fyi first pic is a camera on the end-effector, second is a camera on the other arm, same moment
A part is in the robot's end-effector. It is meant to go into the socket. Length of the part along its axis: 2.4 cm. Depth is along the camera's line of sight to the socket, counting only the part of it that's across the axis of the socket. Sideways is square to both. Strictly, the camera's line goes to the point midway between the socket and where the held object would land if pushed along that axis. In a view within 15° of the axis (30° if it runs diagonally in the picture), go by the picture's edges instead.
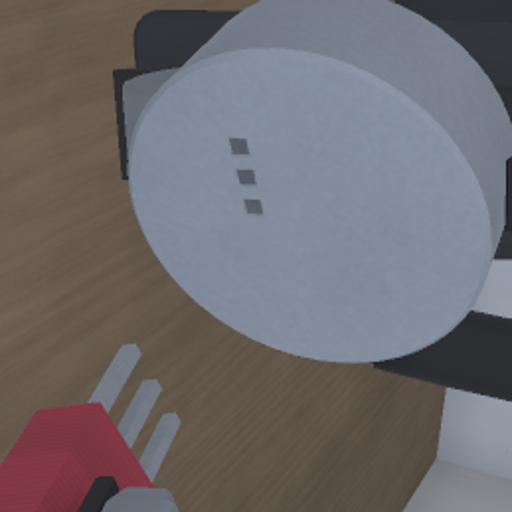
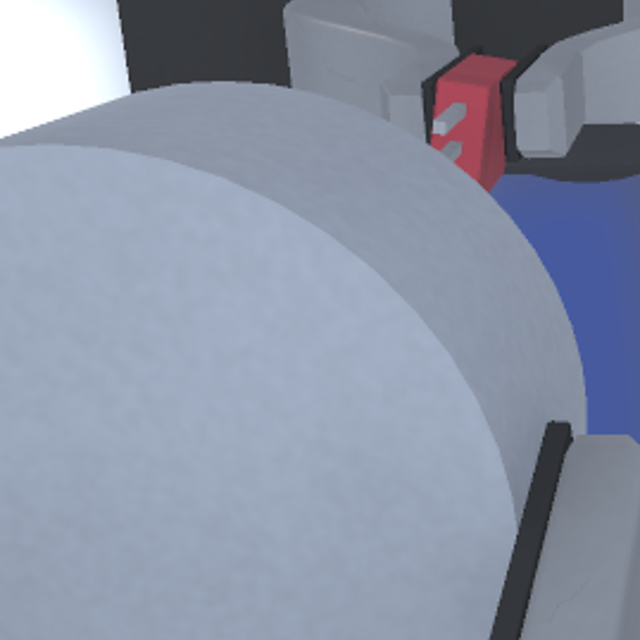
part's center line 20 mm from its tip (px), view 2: [481, 120]
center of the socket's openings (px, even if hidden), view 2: [354, 316]
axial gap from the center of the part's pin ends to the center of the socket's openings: 31.7 mm
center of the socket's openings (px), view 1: [245, 178]
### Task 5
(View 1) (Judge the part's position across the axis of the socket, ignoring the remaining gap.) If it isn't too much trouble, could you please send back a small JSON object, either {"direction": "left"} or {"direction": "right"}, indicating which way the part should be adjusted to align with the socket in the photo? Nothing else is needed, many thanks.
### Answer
{"direction": "left"}
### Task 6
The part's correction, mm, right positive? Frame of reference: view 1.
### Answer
-3.7 mm
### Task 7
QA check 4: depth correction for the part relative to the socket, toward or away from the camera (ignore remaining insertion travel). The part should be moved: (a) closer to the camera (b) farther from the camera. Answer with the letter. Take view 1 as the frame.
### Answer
b
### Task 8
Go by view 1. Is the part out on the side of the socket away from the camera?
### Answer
No
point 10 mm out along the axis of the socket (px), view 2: [412, 261]
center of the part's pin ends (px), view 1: [152, 384]
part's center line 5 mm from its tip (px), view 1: [127, 431]
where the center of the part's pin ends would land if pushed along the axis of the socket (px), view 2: [258, 302]
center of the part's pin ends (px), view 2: [434, 168]
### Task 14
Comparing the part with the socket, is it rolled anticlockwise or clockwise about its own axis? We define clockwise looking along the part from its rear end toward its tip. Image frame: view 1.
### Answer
anticlockwise
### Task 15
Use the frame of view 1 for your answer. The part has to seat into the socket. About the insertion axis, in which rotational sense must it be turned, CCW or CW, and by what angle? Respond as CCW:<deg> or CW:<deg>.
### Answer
CW:10
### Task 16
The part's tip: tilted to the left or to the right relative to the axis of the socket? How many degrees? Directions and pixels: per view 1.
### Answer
left, 4 deg
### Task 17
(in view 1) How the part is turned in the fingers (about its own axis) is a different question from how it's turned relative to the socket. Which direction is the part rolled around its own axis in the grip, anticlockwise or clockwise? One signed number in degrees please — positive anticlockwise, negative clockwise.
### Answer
+11
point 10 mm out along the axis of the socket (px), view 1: [204, 232]
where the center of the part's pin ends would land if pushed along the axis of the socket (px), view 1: [297, 174]
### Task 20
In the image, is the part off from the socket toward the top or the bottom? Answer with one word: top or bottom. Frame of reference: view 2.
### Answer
top
